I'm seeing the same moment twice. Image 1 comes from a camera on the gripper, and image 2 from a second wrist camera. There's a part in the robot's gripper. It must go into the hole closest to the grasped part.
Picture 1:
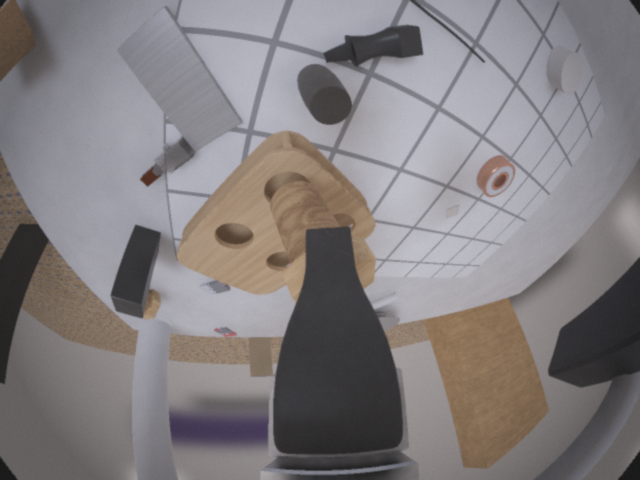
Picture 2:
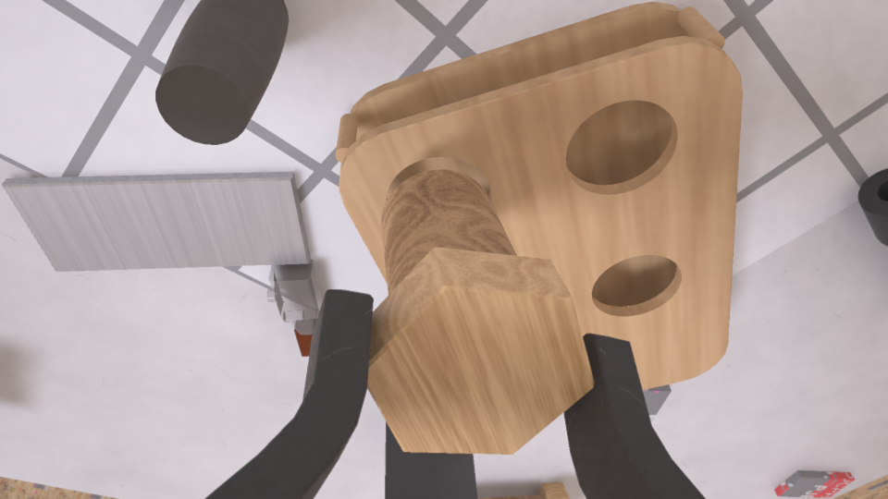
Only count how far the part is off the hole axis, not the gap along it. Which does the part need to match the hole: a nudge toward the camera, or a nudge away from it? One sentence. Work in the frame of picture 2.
It needs a nudge away from the camera.
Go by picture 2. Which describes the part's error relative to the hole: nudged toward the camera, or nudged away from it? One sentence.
It's nudged toward the camera.
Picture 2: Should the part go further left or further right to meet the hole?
right
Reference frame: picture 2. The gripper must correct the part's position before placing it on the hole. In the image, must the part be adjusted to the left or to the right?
To the right
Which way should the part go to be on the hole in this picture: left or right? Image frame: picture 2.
right
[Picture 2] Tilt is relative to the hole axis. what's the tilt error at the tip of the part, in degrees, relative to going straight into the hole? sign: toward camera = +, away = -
-12°
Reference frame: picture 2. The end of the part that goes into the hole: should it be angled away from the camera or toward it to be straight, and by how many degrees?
Toward the camera, 12°
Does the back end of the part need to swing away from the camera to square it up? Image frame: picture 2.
Yes
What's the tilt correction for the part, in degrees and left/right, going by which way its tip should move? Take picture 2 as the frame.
5° right
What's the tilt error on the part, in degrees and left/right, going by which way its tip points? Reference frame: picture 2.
5° left
